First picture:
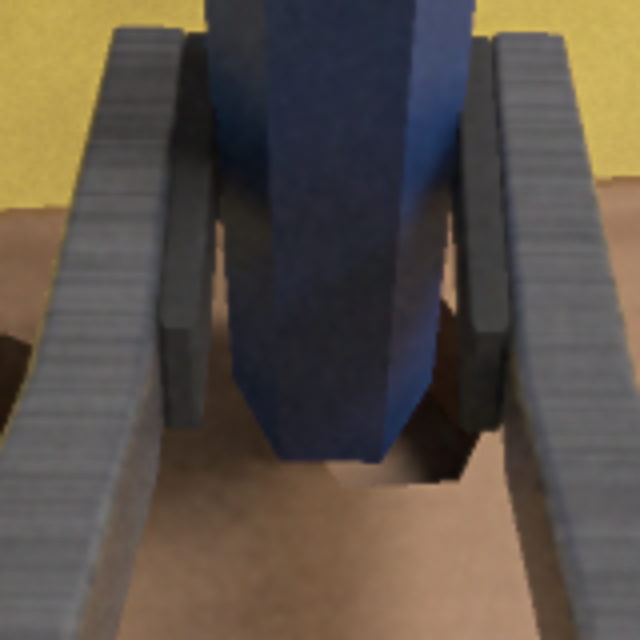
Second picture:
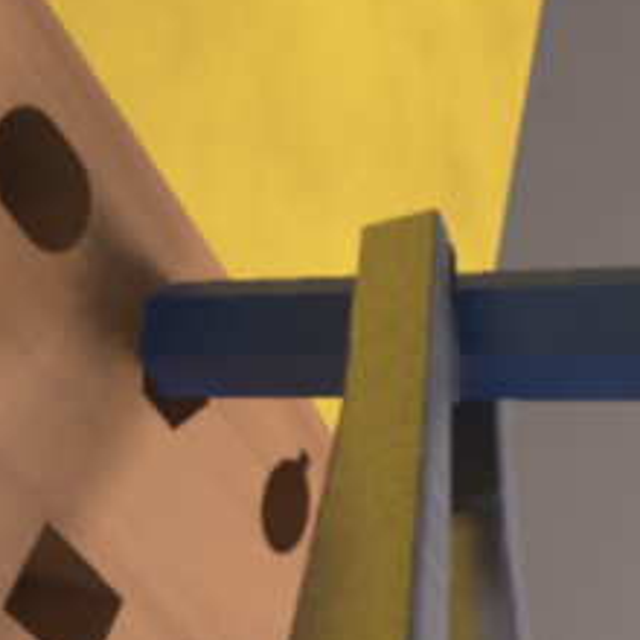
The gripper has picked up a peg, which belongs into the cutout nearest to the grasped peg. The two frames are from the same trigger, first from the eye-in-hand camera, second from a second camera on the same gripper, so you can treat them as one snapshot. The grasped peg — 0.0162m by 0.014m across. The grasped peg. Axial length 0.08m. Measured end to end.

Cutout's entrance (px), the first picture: [393, 389]
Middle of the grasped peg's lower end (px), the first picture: [332, 379]
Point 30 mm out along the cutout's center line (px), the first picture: [407, 229]
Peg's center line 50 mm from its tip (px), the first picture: [338, 58]
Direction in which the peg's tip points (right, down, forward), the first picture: [-0.03, 0.57, 0.82]
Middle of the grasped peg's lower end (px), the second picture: [172, 338]
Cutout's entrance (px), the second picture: [180, 364]
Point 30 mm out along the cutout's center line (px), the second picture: [372, 368]
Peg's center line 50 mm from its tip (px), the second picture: [517, 334]
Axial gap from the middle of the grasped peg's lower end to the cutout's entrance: 1.3 mm
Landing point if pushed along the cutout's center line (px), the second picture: [165, 338]
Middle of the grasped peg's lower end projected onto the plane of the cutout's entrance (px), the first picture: [331, 385]
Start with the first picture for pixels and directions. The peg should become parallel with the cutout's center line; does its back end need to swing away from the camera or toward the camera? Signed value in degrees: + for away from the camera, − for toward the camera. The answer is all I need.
-1
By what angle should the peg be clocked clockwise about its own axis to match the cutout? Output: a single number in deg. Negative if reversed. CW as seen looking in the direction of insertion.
-4
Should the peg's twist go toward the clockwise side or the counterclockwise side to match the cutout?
counterclockwise
